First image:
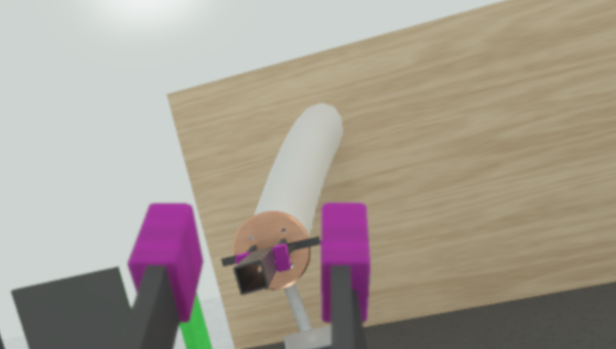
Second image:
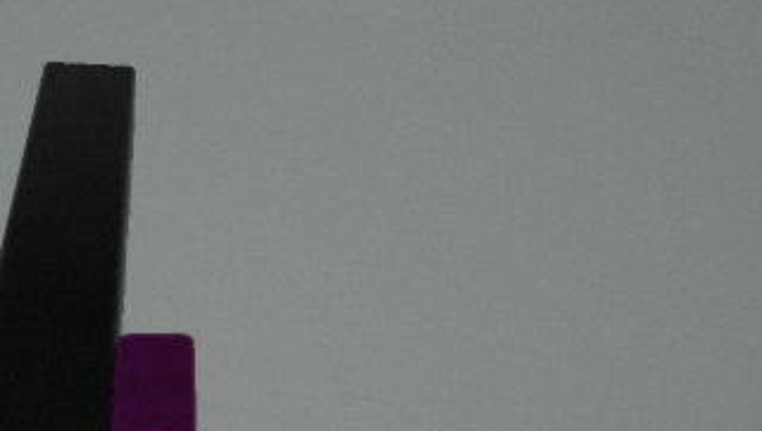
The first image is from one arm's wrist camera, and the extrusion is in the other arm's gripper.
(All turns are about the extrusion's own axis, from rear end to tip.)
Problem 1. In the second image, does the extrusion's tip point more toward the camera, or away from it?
away
